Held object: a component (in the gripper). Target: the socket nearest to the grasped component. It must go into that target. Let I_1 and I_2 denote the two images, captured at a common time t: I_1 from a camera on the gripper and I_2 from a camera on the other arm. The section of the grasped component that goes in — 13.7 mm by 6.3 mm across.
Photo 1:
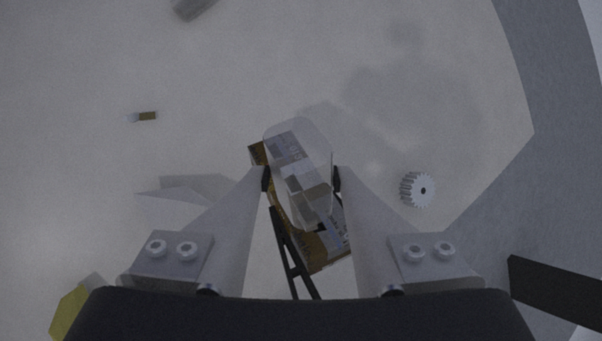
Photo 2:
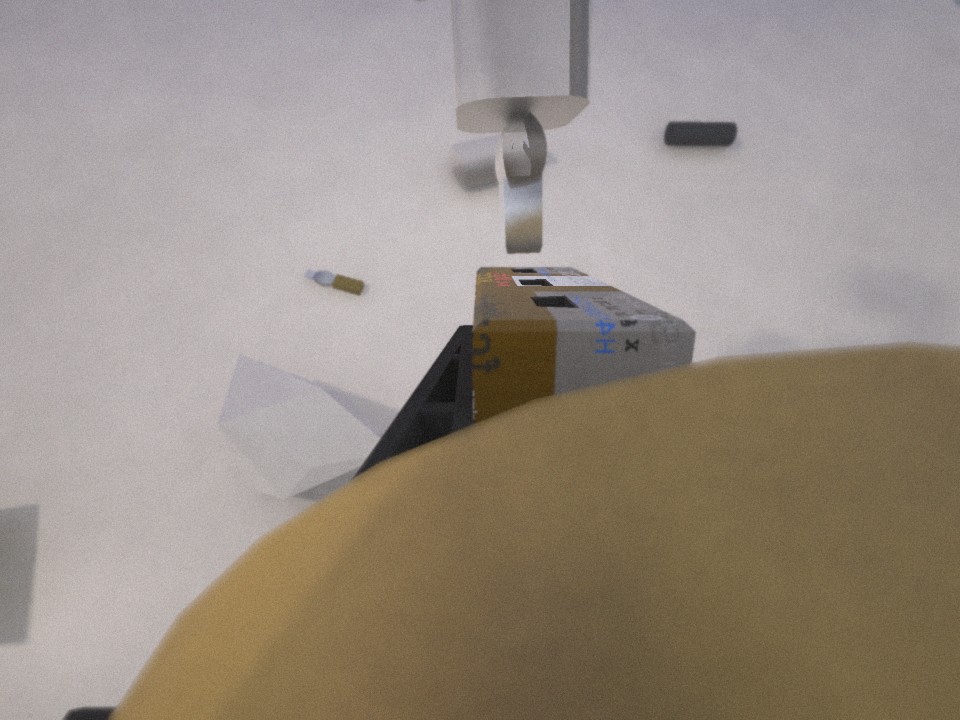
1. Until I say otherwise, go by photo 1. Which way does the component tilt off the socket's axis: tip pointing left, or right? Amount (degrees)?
Right, 2°
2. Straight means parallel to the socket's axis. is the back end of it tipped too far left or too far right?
left
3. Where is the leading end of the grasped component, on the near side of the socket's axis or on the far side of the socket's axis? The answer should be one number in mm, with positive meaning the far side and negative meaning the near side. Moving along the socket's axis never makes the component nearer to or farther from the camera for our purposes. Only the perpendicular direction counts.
-5.5
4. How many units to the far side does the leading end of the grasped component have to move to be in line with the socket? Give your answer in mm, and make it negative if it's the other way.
5.5
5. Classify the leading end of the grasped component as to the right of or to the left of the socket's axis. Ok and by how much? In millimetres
Left, 5.0 mm
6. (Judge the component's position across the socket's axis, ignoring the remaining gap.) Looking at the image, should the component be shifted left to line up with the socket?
No
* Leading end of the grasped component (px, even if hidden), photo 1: [306, 222]
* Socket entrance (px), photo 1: [315, 222]
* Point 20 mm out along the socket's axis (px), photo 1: [315, 205]
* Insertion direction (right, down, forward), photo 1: [0.03, 0.61, 0.79]
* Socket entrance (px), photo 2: [552, 301]
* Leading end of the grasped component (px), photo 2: [520, 251]
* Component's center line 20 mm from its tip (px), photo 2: [517, 135]
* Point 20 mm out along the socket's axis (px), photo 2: [557, 195]
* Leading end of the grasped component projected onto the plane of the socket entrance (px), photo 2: [518, 303]
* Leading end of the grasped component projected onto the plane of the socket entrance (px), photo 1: [306, 230]
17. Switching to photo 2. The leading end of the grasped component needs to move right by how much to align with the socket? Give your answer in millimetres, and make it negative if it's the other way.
6.6
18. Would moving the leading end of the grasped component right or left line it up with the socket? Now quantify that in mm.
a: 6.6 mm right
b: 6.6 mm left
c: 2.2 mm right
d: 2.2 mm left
a
